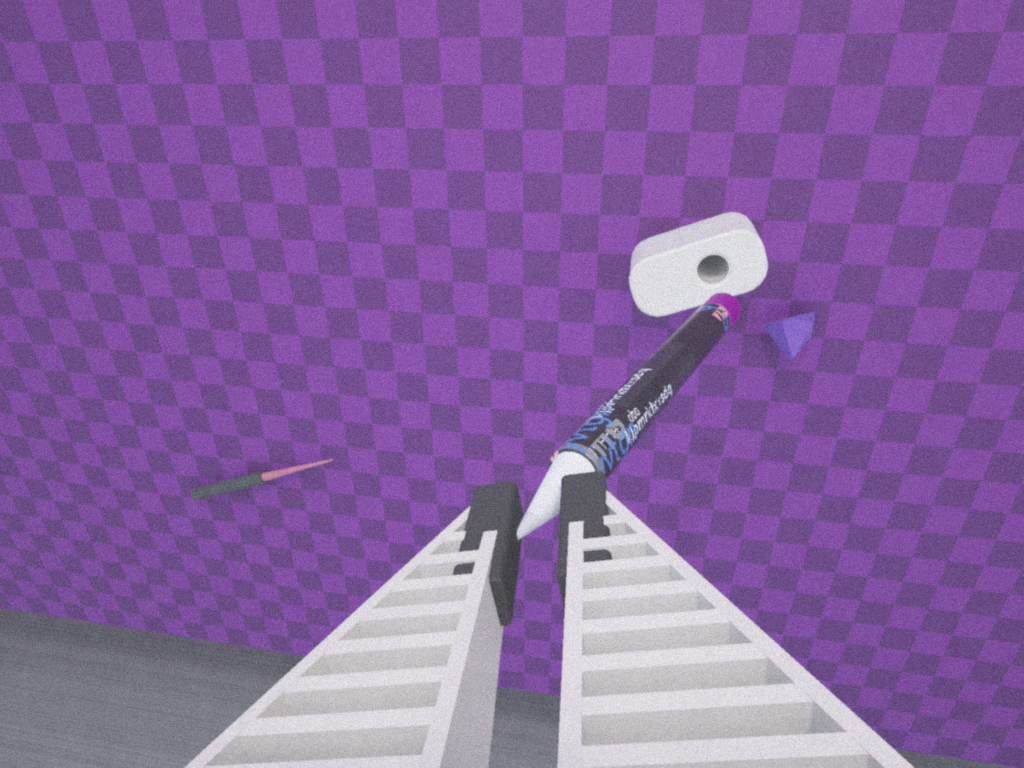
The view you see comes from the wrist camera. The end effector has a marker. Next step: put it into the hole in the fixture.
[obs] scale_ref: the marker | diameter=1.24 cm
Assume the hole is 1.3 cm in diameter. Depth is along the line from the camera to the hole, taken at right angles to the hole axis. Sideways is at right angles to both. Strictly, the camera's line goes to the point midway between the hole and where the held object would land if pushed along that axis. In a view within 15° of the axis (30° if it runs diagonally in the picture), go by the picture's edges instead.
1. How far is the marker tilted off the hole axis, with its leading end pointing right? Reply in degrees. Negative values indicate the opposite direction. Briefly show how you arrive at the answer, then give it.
Leading end at (723, 308)
50 mm back along its center line: (678, 358)
If it were straight, that would be at (739, 369)
The difference has a component of 56.2 px left
At about 3.5 px/mm, that's 56.2 / 3.5 = 16.1 mm
Its rear end leans asin(16.1 / 50) = 19° that way, so its leading end points right
Answer: 19

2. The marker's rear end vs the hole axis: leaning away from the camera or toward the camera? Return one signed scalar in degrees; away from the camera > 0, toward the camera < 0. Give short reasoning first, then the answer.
Leading end at (723, 308)
50 mm back along its center line: (678, 358)
If it were straight, that would be at (739, 369)
The difference has a component of 21.6 px toward the camera
At about 3.01 px/mm, that's 21.6 / 3.01 = 7.2 mm
Its rear end leans asin(7.2 / 50) = 8° that way, so its leading end points away from the camera
Answer: -8

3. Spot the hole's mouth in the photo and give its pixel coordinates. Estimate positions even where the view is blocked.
(713, 270)

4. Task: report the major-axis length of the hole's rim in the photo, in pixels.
33 px

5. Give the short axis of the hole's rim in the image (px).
29 px

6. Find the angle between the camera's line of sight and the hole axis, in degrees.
19°

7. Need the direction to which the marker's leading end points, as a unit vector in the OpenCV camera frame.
[0.52, -0.40, 0.76]

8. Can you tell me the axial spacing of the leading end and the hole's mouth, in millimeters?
43.1 mm

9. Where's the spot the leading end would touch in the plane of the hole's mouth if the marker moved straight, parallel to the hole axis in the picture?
(713, 270)

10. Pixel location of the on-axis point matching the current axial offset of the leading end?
(722, 308)
